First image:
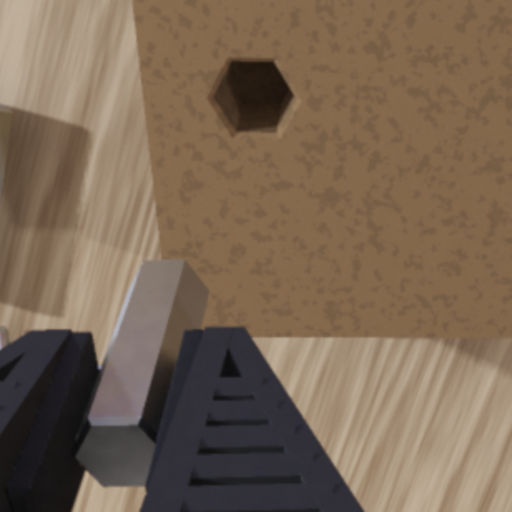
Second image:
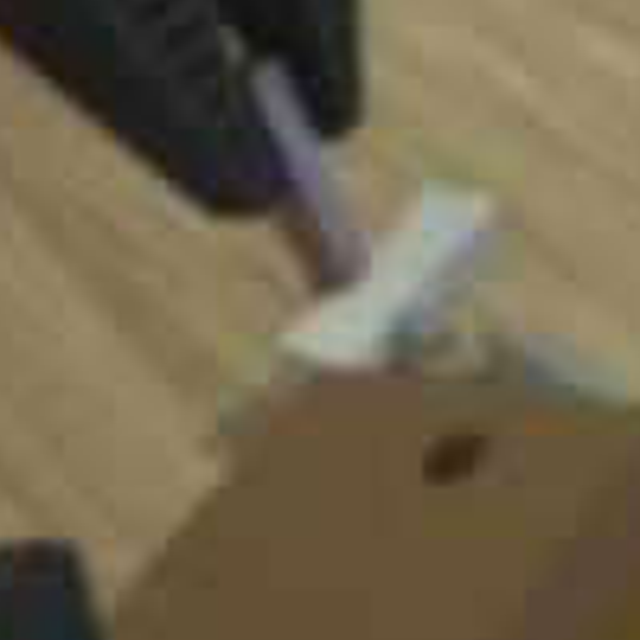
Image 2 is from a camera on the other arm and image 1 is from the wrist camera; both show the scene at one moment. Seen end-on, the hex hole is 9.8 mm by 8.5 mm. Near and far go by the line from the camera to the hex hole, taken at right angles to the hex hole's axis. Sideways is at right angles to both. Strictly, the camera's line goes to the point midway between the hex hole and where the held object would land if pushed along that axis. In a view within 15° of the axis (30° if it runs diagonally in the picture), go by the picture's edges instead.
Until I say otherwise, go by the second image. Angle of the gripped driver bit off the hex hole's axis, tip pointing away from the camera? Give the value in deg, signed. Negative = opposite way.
0.0

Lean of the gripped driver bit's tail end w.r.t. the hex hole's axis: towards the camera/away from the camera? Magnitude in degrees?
0.0 degrees
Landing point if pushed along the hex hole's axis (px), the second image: (399,395)
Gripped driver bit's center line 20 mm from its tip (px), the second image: (274,143)
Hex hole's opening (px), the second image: (450,456)
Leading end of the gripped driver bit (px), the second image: (341,280)
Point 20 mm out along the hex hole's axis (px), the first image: (239,164)
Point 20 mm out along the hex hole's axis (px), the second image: (385,324)

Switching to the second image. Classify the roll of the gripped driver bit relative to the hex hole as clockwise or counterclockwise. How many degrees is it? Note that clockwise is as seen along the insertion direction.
1.5 degrees counterclockwise
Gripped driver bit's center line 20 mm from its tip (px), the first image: (139,390)
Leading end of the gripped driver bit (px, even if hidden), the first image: (169,289)

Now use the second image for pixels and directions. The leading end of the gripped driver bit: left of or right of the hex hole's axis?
Left
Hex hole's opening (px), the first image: (254,99)
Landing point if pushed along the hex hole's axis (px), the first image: (190,218)

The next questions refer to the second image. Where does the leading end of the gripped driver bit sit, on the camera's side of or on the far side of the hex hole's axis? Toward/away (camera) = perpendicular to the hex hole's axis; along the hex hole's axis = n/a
Far side
